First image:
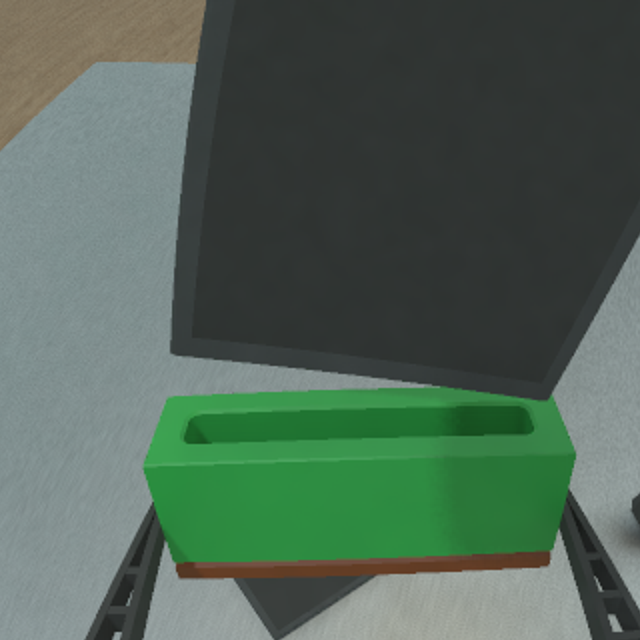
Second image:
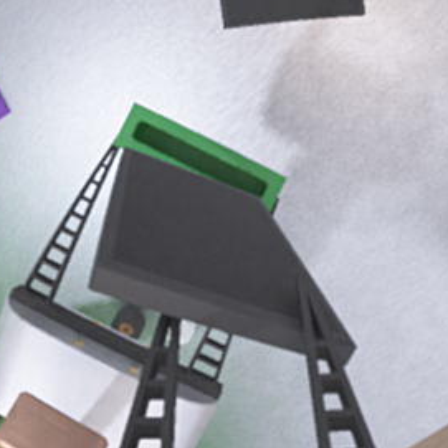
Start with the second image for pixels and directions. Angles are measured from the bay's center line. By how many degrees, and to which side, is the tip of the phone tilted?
9° to the left
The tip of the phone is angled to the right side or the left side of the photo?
It is angled to the left side.
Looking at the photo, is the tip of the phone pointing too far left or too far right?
It's pointing too far left.
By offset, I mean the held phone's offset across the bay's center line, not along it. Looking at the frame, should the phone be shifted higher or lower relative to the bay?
Higher
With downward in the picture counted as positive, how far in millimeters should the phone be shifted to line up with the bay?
-9.2 mm
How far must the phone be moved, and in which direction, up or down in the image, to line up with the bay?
9.2 mm up
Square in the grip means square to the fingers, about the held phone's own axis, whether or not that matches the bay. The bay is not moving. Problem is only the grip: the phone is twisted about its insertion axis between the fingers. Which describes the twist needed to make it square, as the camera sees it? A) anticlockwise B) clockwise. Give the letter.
A
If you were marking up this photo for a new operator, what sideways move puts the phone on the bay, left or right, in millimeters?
Right, 2.3 mm
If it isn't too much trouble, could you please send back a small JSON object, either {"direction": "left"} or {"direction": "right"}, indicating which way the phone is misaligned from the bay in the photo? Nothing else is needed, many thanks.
{"direction": "left"}
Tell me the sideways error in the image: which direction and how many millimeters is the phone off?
Left, 2.3 mm
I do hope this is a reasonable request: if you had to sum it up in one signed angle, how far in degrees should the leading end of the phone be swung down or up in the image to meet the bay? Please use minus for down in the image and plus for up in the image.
-14°
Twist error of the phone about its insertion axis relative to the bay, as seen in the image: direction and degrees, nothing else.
counterclockwise 4°
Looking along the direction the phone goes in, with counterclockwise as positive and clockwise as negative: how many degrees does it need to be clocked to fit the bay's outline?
-4°
